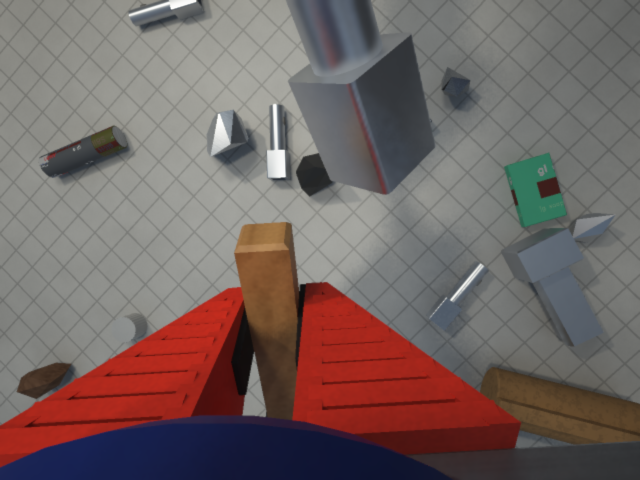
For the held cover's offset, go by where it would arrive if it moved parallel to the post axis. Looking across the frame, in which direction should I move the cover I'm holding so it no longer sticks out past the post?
To the left.
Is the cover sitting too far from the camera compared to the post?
Yes
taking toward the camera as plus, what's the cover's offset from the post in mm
-10.5 mm
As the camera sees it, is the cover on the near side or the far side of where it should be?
the far side
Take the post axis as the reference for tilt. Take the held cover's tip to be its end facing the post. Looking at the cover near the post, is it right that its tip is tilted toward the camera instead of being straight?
No
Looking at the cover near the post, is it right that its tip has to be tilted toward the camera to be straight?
Yes
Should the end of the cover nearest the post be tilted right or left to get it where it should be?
left
